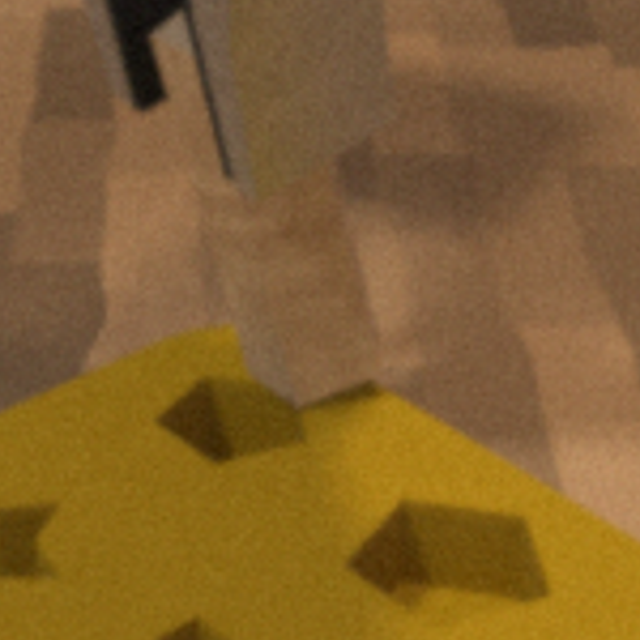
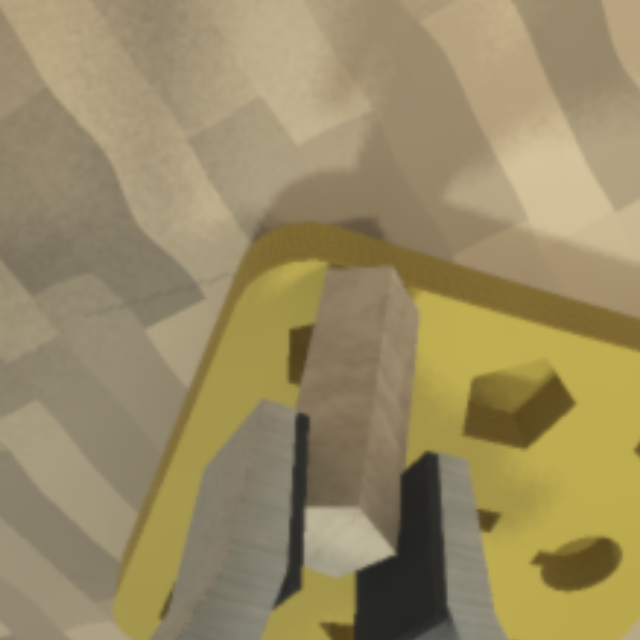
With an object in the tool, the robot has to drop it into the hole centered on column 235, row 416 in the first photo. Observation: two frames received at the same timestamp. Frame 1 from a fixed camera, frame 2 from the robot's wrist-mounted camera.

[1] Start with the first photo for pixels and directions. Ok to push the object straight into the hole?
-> No. Swing the object's back end 13° right and 3° farther from the camera, pivoting on its leading end. Twist it 6° counterclockwise, as seen from its back end. Shift the object 9.2 mm left and 7.9 mm closer to the camera. Then slide it straight in.
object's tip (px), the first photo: [320, 360]
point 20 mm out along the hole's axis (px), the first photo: [233, 252]
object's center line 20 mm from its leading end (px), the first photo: [278, 207]
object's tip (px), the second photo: [365, 302]
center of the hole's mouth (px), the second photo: [334, 357]
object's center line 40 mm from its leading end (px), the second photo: [328, 522]
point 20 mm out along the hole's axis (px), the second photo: [341, 441]
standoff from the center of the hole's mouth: 1.9 mm
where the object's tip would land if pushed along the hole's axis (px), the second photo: [364, 295]
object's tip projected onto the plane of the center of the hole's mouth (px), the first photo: [320, 375]

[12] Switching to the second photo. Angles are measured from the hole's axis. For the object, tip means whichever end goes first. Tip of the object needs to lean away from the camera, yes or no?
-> Yes

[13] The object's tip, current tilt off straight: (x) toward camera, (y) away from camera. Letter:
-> x
